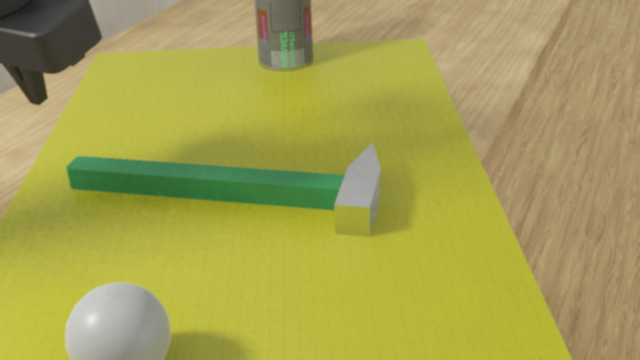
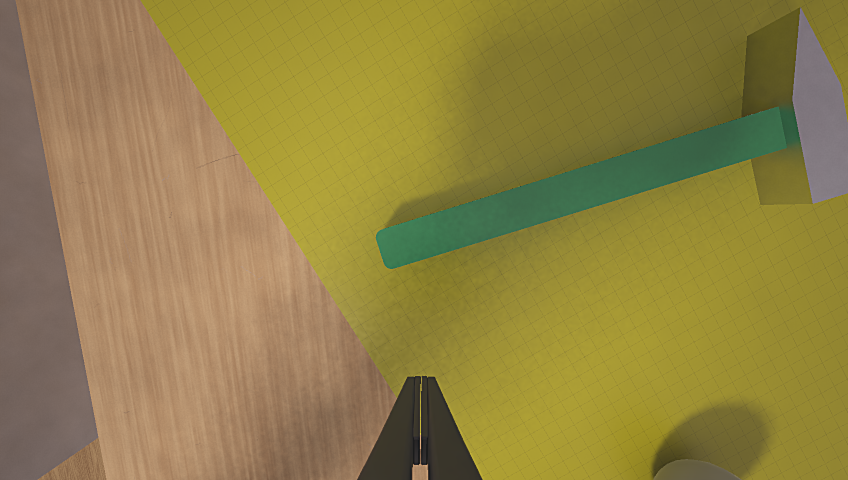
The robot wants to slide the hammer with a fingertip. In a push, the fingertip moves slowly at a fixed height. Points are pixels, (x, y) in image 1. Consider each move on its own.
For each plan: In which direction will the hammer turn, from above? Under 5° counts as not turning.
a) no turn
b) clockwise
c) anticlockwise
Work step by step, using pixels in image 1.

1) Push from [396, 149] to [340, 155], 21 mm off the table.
Center of mass: [339, 191]
Looking along the push, its line passes 48 mm right of the center of mass.
Pushing on the right turns it counterclockwise.
Answer: c

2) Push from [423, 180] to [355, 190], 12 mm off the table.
Center of mass: [339, 191]
Looking along the push, its line passes 1 mm right of the center of mass.
That leaves almost no lever to turn it.
Answer: a
